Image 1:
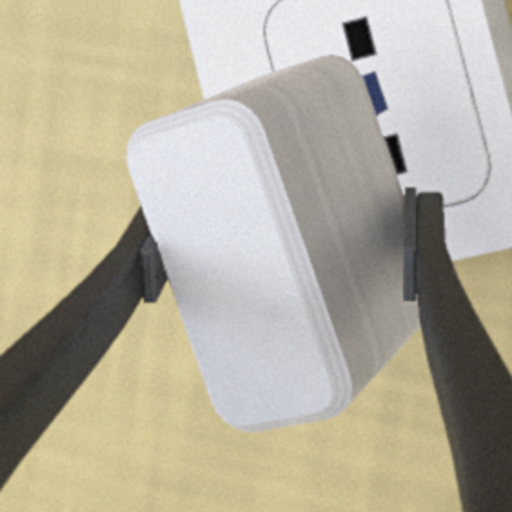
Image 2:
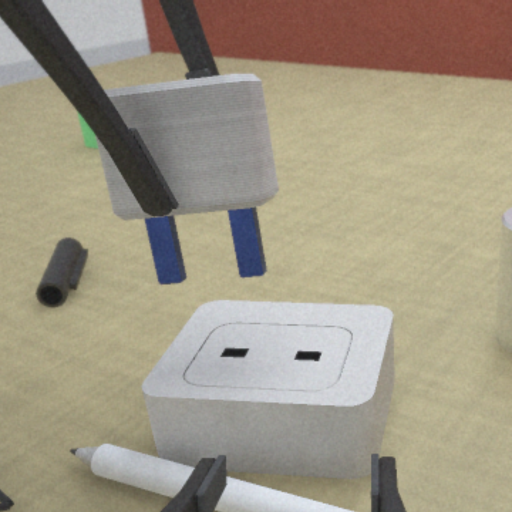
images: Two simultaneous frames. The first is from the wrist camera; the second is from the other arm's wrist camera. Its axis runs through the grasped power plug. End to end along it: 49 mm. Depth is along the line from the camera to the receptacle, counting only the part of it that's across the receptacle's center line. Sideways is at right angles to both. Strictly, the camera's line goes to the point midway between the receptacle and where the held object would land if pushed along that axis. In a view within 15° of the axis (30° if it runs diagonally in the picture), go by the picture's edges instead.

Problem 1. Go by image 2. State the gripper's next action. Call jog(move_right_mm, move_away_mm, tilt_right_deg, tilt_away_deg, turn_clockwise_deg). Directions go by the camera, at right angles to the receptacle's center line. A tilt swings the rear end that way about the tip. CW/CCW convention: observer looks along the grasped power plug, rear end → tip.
jog(12.6, 5.2, 2, -12, 3)

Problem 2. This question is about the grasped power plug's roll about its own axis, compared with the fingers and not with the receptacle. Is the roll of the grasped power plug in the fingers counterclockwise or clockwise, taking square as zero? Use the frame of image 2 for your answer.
counterclockwise

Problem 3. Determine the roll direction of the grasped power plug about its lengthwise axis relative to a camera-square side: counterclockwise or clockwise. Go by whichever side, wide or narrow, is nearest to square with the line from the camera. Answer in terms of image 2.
clockwise
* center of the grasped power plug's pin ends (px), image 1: (395, 159)
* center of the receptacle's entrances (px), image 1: (374, 97)
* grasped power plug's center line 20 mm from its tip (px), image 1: (338, 198)
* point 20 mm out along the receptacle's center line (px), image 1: (341, 106)
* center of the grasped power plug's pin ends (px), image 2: (213, 279)
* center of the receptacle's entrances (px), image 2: (271, 354)
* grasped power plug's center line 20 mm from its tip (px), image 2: (198, 202)
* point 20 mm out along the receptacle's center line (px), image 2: (263, 293)
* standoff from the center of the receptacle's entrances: 28 mm
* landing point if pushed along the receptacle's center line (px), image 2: (228, 370)
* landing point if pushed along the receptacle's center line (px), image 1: (436, 138)
